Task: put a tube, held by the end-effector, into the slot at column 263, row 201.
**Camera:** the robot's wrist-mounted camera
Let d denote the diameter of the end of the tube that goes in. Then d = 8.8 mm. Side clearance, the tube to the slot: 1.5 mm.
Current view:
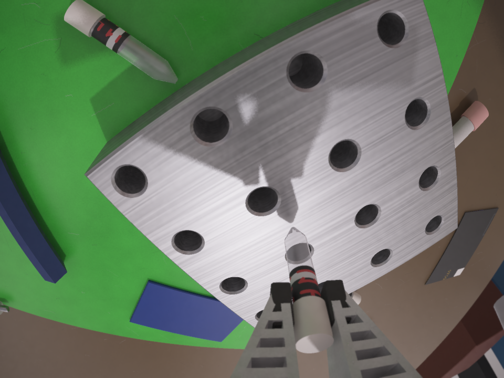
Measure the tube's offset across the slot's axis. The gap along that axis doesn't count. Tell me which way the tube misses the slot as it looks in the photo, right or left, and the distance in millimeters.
Right, 7.5 millimeters

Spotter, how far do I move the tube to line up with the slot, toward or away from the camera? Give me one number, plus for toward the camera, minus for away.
+16.2 mm

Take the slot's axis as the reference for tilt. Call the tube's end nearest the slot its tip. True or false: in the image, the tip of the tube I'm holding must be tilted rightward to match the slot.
False

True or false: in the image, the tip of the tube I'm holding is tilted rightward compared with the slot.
True

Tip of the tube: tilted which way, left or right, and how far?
6.4° to the right

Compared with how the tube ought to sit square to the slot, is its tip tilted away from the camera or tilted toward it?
Away from the camera

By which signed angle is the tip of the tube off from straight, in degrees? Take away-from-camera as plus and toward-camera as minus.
+6.6°
